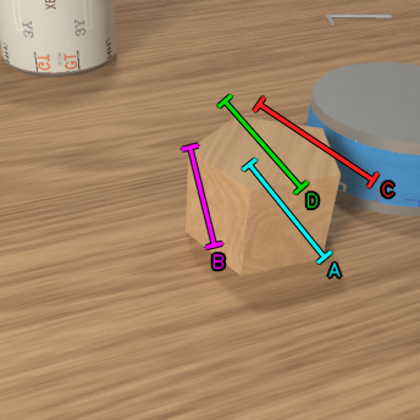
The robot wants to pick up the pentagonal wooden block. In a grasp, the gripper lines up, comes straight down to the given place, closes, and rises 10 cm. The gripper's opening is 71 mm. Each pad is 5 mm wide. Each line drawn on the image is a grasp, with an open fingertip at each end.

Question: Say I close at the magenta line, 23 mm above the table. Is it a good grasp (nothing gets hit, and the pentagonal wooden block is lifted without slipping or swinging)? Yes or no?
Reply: No
